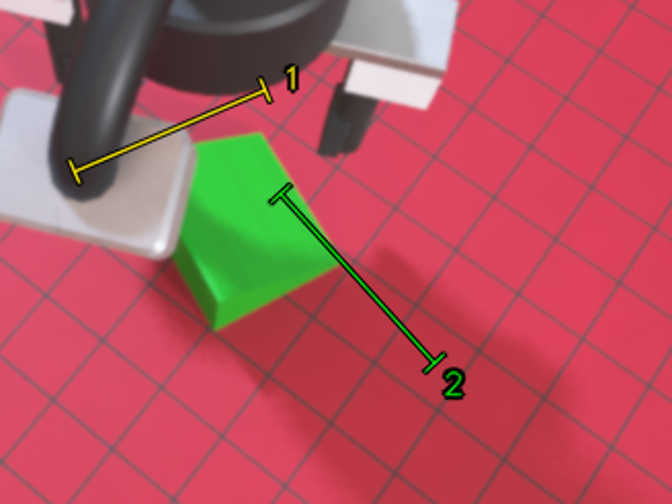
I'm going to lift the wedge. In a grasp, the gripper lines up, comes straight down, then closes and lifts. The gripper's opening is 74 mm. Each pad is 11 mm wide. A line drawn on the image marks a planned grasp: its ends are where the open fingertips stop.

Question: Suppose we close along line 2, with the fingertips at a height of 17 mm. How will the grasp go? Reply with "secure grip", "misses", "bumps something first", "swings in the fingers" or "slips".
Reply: misses
